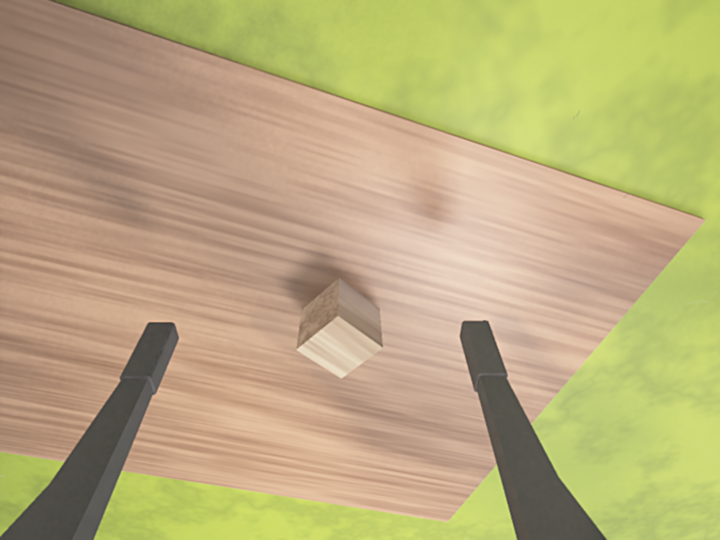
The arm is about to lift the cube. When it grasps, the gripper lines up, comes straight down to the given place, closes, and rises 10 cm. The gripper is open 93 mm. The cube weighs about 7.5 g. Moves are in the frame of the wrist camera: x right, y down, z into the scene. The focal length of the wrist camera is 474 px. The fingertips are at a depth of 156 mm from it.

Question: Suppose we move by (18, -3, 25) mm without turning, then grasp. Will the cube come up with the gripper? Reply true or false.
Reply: false

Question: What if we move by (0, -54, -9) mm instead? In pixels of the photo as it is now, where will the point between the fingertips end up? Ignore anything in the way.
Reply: (317, 158)
